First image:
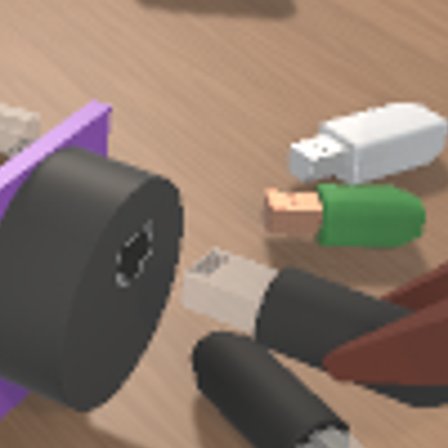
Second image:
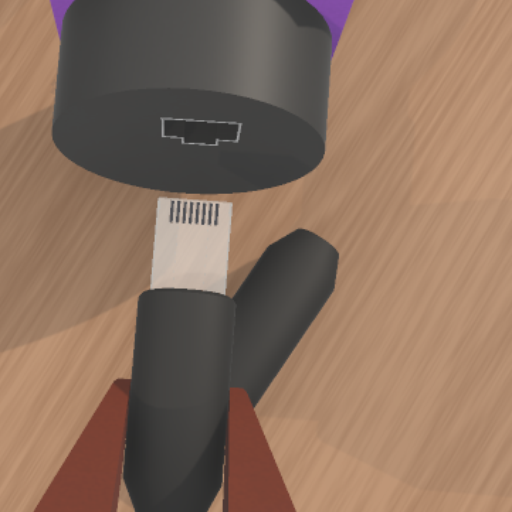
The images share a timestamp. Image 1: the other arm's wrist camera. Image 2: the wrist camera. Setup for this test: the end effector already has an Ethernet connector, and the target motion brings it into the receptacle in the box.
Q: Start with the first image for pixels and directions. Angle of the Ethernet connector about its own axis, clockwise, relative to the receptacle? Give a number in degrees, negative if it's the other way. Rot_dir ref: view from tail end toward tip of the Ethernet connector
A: 0.0
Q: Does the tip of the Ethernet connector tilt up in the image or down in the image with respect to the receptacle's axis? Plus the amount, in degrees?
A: 0.4 degrees up
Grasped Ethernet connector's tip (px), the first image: (196, 275)
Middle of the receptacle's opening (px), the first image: (134, 252)
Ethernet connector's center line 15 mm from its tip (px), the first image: (272, 304)
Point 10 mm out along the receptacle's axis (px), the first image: (183, 270)
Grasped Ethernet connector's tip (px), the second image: (194, 205)
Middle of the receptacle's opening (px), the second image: (200, 130)
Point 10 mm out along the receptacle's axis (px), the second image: (195, 190)
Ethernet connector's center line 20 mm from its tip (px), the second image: (184, 329)
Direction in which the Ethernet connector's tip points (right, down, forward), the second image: [0.08, -0.99, 0.09]
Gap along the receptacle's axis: 0.013 m
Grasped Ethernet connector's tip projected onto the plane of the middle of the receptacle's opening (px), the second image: (200, 130)
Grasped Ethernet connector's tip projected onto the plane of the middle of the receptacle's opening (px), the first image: (134, 252)
